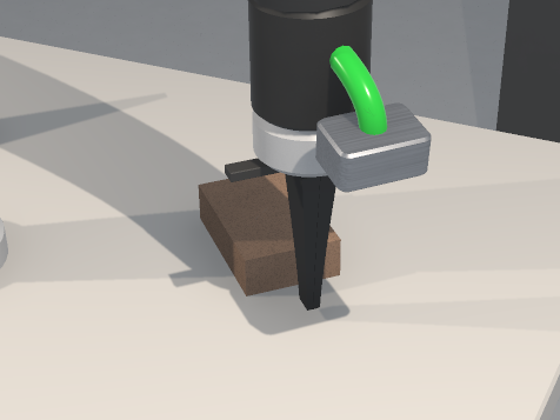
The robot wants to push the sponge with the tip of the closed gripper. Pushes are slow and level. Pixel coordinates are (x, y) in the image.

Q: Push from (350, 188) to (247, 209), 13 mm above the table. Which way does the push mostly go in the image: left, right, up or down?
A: left

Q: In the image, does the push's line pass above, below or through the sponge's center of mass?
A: Above it

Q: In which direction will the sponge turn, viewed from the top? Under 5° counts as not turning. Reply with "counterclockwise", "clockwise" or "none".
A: counterclockwise
